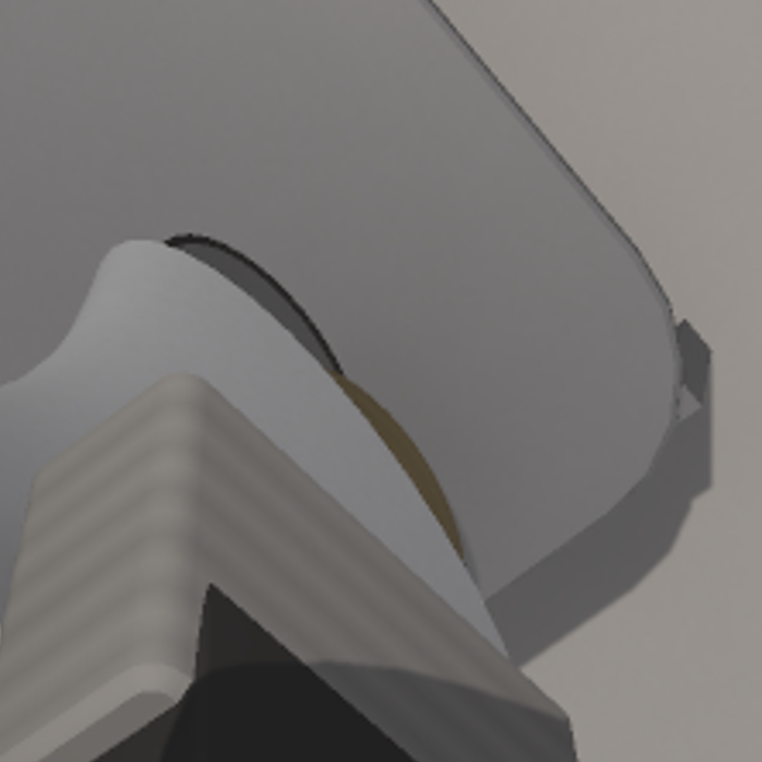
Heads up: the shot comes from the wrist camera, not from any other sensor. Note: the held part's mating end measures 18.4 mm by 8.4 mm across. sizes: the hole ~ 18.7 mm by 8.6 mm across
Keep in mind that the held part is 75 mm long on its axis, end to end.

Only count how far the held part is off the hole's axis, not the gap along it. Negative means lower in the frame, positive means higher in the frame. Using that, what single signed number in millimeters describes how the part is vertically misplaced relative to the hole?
-6.7 mm

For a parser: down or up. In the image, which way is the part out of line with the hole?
down

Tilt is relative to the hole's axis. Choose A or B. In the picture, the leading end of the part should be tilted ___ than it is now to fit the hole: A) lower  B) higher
B

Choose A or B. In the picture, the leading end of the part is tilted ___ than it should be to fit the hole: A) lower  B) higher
A

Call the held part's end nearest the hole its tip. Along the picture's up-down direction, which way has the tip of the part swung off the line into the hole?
Downward

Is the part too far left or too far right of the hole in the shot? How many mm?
Right, 9.6 mm

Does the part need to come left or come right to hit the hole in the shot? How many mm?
Left, 9.6 mm

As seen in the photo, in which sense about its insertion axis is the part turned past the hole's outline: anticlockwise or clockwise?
clockwise
